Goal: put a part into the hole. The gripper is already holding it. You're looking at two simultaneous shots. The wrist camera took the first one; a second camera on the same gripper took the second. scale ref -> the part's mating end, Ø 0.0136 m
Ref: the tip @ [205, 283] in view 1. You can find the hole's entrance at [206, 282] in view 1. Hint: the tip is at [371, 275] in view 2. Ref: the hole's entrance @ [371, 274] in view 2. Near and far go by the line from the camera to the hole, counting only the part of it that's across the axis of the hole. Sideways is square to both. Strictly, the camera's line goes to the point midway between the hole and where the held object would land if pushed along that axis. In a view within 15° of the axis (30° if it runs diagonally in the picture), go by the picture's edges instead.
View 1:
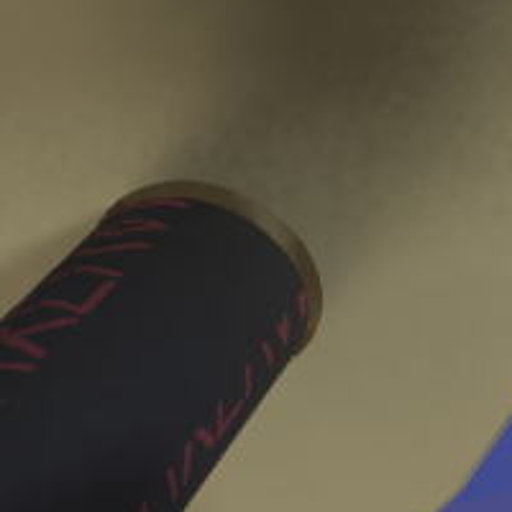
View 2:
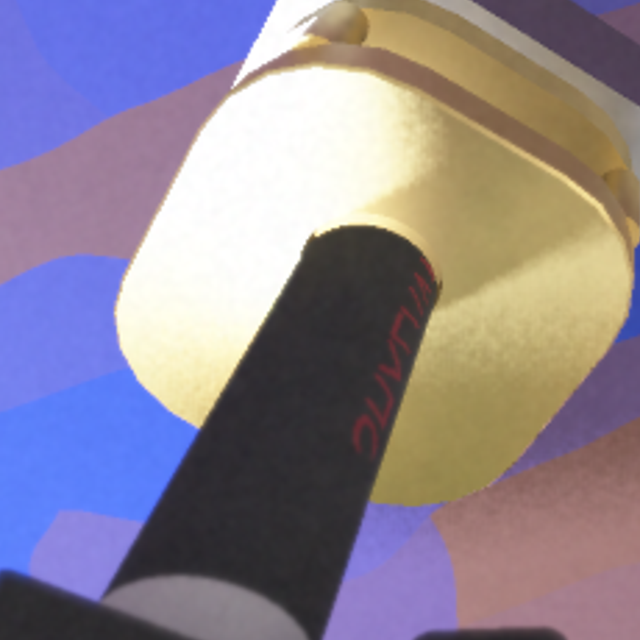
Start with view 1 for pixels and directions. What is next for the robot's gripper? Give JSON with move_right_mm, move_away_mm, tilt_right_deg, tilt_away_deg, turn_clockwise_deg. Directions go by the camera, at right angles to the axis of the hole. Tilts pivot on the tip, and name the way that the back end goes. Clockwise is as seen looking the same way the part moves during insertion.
{"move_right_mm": 0.0, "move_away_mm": 0.0, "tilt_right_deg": 0, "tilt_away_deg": 0, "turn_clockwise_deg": 0}
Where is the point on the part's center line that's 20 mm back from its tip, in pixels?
[41, 475]
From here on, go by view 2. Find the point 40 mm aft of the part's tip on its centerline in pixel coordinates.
[217, 615]
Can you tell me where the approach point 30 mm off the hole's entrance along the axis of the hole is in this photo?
[270, 498]
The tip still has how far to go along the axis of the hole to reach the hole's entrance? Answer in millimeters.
0.2 mm
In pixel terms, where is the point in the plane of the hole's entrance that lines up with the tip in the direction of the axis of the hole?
[371, 274]
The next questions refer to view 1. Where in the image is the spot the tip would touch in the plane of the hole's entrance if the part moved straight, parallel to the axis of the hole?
[206, 282]
